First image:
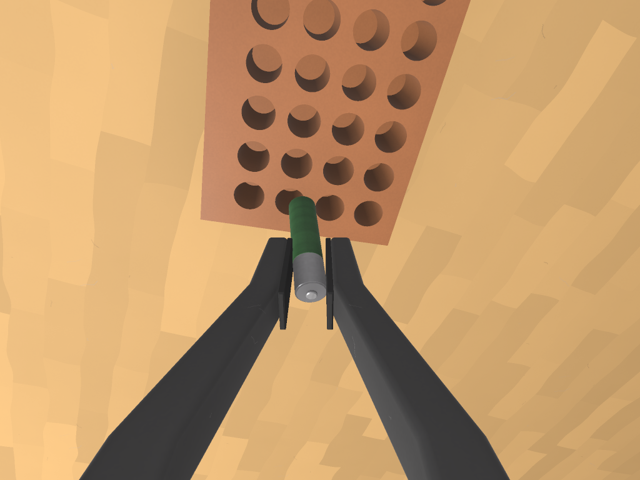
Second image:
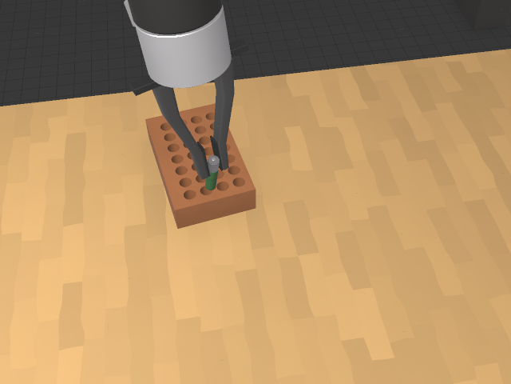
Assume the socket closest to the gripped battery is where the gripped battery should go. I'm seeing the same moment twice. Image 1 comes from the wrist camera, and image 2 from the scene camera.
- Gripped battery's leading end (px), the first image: (301, 206)
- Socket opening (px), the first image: (290, 202)
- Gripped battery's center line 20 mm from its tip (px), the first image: (305, 240)
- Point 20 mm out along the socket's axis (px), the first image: (289, 226)
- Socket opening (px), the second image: (206, 190)
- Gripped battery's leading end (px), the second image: (210, 185)
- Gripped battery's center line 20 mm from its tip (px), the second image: (212, 174)
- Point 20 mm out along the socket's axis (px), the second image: (204, 176)
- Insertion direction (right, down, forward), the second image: [0.01, 0.64, 0.76]
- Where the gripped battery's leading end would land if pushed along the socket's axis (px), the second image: (210, 188)
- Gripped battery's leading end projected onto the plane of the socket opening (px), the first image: (301, 201)
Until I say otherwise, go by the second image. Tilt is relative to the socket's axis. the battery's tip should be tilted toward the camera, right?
yes
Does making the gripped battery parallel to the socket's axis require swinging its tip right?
Yes
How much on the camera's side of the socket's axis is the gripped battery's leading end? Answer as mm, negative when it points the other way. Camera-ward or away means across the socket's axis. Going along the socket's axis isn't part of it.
-1.8
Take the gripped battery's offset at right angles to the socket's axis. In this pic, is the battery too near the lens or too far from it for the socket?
Too far
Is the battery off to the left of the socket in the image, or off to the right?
It's off to the right.
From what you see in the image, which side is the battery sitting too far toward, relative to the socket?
The right
